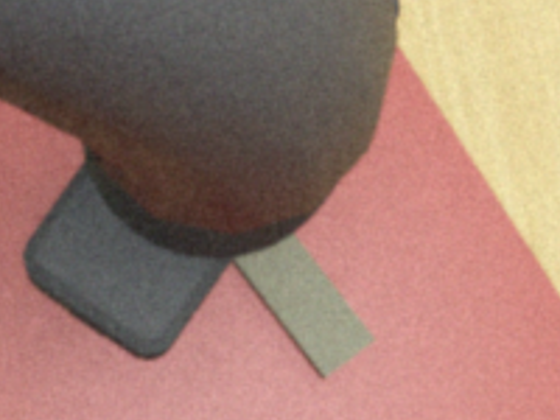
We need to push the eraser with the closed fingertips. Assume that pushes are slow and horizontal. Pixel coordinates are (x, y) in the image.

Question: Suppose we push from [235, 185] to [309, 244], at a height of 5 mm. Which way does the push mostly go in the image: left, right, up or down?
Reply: right

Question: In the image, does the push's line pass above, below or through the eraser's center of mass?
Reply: Above it

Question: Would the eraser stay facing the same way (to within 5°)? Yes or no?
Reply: No
